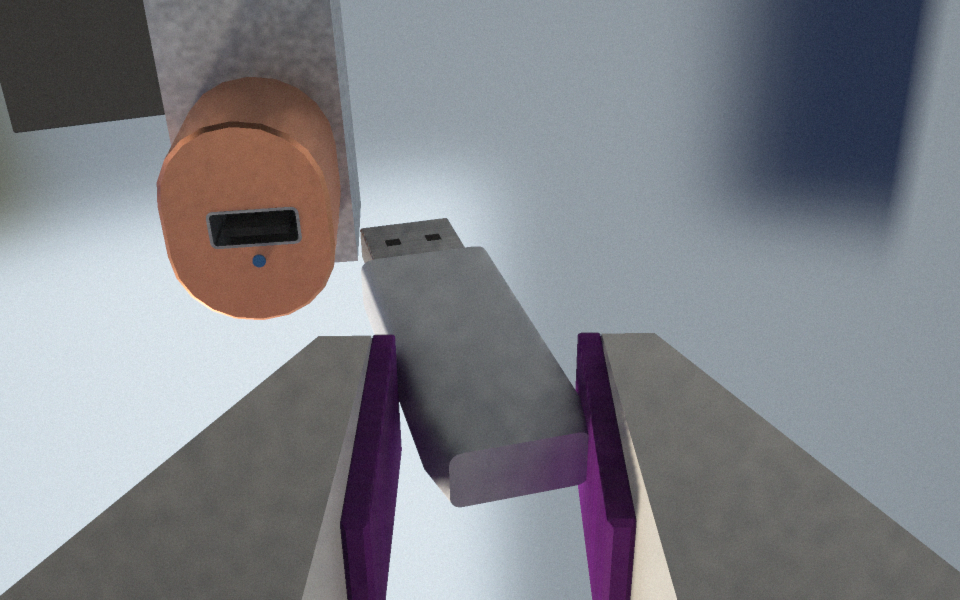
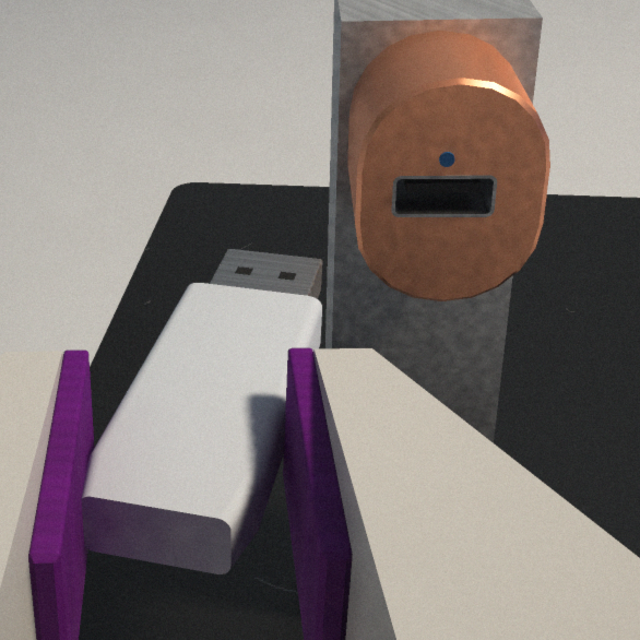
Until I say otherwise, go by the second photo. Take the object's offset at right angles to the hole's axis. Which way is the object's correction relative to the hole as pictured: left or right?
Right
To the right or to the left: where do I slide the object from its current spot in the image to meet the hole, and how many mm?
To the right, 23 mm
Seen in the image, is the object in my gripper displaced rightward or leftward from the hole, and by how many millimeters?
Leftward, 23 mm
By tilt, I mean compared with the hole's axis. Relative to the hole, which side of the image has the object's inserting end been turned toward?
Right
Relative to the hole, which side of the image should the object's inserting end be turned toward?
Left
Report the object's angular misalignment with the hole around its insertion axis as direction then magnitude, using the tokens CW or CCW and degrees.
CW 2
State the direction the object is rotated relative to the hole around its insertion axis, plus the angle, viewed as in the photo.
clockwise, 2°
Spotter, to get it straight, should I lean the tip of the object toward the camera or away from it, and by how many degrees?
Toward the camera, 2°
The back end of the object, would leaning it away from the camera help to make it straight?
Yes
